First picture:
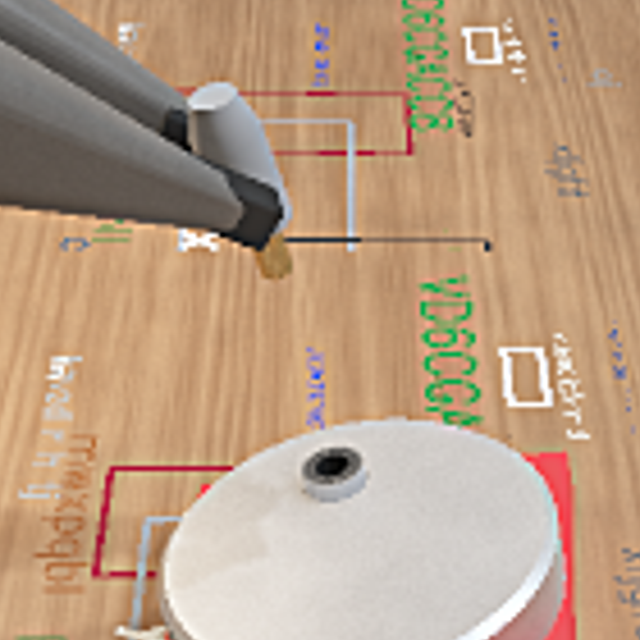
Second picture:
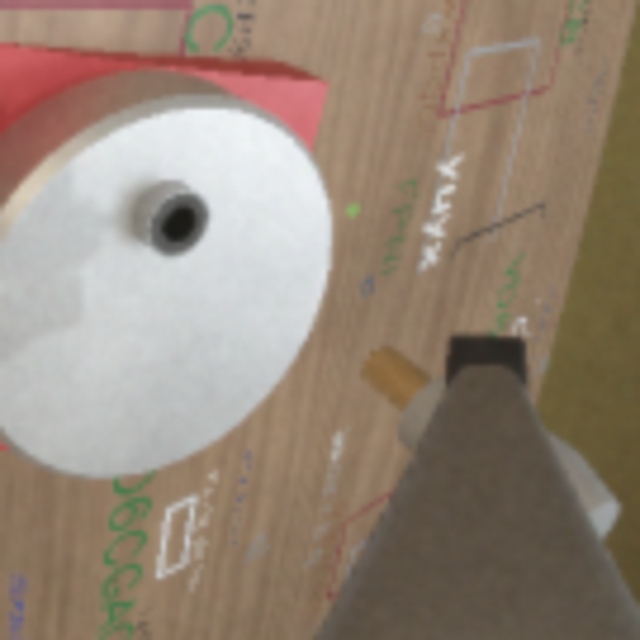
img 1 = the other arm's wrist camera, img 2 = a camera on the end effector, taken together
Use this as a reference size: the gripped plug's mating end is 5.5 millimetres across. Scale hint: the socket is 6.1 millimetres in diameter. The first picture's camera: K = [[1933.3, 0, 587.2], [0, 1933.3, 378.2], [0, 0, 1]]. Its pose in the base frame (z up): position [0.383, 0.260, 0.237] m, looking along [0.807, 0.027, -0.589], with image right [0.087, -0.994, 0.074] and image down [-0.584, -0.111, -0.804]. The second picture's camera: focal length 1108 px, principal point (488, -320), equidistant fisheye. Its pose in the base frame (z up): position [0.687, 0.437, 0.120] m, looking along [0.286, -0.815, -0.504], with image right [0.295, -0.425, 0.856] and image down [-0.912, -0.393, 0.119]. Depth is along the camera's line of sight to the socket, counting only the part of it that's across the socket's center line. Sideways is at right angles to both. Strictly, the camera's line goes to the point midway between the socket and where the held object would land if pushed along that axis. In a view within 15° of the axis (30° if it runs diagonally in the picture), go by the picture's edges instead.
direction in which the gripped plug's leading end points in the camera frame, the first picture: [0.18, 0.73, 0.66]
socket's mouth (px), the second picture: (179, 224)
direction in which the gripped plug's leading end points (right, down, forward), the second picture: [-0.68, -0.13, 0.72]
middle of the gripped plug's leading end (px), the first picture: (278, 272)
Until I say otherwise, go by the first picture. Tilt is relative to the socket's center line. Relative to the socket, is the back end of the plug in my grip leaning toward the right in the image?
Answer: No
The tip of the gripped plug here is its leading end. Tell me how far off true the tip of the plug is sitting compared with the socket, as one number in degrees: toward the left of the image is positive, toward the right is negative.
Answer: -6°
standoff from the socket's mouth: 41.0 mm
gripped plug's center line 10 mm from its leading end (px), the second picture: (430, 406)
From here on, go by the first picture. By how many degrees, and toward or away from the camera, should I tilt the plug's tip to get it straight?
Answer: 5 degrees, toward the camera.
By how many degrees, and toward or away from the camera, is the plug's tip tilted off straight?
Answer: 5 degrees, away from the camera.
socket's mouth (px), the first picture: (332, 465)
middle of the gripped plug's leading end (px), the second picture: (375, 360)
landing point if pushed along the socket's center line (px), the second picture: (172, 226)
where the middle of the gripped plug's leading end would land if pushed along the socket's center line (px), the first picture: (325, 467)
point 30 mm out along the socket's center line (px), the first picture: (298, 326)
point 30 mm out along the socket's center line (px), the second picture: (319, 318)
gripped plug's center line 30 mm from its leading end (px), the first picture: (221, 122)
